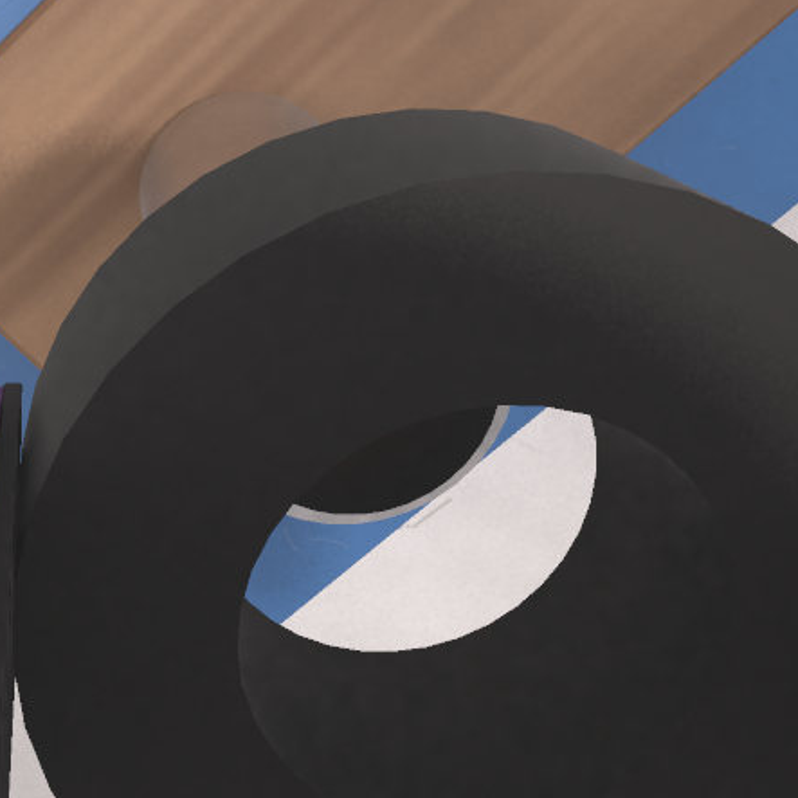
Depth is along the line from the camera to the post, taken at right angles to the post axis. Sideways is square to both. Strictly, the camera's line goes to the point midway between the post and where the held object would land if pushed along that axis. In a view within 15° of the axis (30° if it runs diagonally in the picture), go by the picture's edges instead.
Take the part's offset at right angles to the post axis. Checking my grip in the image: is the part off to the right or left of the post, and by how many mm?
Left, 1.1 mm
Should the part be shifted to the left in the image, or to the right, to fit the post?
It should be shifted to the right.
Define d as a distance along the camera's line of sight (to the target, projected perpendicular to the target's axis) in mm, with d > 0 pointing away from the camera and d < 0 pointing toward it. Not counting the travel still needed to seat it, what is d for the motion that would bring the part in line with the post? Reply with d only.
-1.7
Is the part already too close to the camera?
No
